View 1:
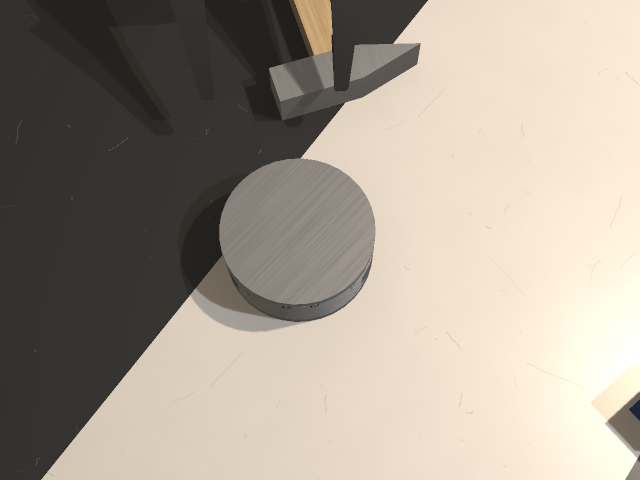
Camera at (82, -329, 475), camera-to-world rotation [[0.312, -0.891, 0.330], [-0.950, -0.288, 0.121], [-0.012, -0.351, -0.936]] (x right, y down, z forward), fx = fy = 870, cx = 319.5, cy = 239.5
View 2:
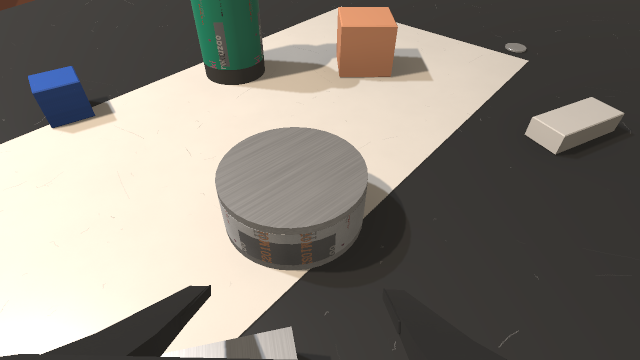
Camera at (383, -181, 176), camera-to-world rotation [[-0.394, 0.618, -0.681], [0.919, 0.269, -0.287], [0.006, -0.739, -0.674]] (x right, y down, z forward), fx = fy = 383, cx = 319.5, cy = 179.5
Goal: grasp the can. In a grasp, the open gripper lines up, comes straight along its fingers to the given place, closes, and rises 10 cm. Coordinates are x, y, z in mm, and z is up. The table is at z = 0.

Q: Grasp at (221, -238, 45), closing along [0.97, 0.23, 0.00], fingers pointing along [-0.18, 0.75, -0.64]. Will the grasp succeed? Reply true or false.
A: false

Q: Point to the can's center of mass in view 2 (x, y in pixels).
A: (293, 192)
